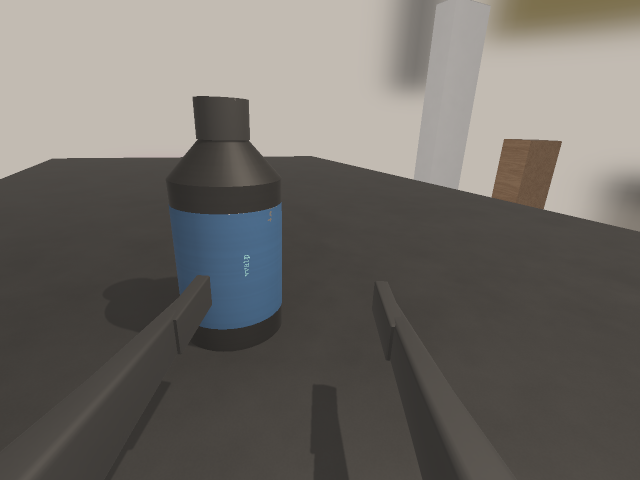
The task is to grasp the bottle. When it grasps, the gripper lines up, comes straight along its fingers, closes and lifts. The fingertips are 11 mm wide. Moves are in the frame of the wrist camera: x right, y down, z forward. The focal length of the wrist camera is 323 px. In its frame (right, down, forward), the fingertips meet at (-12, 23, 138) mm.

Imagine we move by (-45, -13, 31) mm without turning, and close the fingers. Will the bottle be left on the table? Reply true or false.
true

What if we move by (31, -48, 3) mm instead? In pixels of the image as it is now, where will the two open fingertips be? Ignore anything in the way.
(284, 179) and (442, 185)

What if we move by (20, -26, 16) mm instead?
(264, 231) and (409, 236)

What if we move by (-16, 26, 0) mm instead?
(173, 351) and (335, 356)

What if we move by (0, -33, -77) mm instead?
(73, 177) and (439, 190)

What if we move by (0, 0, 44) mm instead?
(237, 278) and (360, 282)

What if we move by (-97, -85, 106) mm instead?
(130, 156) and (222, 159)

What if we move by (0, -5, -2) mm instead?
(208, 278) and (372, 283)
